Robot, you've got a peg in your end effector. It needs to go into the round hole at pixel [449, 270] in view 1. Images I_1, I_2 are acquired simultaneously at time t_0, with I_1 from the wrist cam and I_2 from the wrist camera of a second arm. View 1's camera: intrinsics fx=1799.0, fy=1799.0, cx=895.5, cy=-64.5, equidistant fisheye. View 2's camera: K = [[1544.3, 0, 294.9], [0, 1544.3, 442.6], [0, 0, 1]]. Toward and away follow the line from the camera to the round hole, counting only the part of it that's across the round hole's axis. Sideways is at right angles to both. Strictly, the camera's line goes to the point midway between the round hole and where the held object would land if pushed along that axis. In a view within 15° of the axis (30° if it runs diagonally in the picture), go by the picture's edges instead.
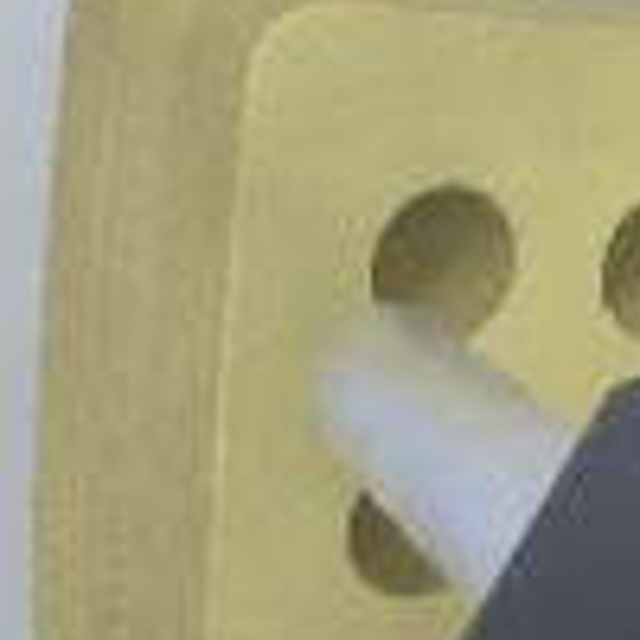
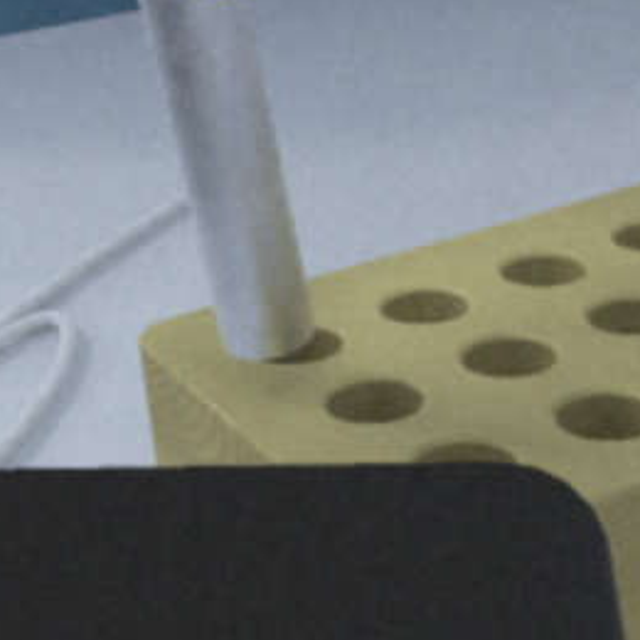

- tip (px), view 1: (387, 386)
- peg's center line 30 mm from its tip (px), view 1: (517, 508)
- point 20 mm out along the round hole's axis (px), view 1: (558, 325)
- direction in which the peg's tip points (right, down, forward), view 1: [-0.57, -0.10, 0.81]
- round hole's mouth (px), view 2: (297, 342)
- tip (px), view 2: (269, 335)
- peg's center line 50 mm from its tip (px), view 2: (204, 49)
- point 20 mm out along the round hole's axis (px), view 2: (288, 236)
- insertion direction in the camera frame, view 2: [0.08, 0.87, 0.48]
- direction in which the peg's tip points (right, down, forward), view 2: [0.18, 0.82, 0.54]
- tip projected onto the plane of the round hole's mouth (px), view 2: (273, 375)
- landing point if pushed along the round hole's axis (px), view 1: (351, 362)
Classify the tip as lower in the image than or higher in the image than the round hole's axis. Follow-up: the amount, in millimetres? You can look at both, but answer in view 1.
lower, 13 mm
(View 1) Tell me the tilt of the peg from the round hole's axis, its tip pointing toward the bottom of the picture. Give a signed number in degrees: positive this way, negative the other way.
-4
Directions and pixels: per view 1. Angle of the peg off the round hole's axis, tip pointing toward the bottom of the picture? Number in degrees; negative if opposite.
-4
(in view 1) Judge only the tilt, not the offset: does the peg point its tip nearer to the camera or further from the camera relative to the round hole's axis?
further
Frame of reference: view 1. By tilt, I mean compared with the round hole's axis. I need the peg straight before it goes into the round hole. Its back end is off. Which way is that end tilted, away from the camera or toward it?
Toward the camera.
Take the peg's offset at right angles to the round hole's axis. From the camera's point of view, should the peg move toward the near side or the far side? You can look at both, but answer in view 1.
Toward the far side.
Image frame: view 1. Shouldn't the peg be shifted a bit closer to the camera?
No
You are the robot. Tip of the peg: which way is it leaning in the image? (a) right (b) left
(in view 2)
a
